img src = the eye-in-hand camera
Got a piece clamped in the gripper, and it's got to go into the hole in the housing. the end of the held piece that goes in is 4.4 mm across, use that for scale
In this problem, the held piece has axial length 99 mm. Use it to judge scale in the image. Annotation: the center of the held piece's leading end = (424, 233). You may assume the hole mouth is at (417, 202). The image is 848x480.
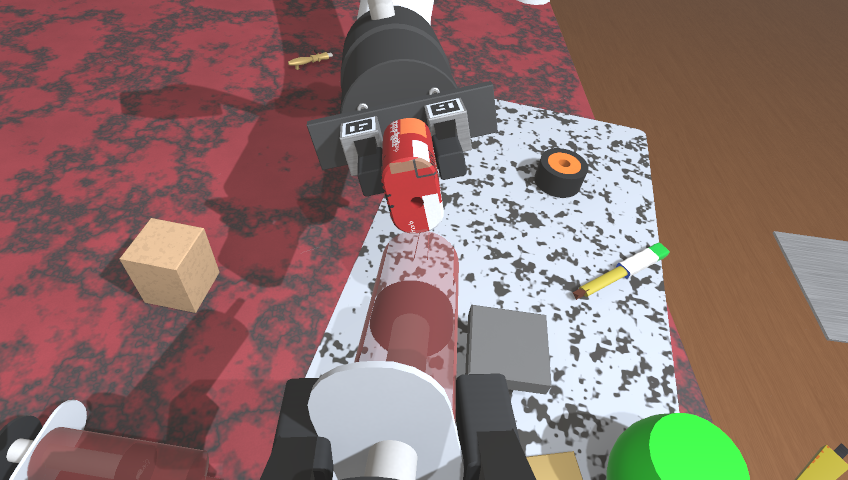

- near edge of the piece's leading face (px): (424, 228)
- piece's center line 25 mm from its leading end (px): (418, 276)
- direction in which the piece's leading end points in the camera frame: [0.07, -0.52, 0.85]
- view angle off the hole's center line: 32°
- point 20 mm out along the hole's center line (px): (419, 233)
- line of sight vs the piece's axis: 31°
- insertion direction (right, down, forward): [-0.05, -0.59, 0.80]
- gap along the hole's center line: 21 mm
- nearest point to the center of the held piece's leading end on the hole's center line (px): (419, 236)
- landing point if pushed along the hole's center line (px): (421, 199)
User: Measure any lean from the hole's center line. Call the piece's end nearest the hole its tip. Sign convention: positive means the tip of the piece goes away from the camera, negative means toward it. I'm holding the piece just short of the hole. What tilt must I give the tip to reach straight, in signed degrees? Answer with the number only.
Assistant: -5
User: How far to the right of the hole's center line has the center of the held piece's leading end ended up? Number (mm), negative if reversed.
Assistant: 2
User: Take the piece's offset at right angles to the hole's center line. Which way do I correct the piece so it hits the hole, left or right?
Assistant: left
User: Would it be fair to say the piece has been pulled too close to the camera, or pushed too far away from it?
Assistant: pulled
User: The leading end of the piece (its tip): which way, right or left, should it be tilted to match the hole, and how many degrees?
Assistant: Left, 7°
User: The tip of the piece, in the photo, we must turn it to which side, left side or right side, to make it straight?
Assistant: left
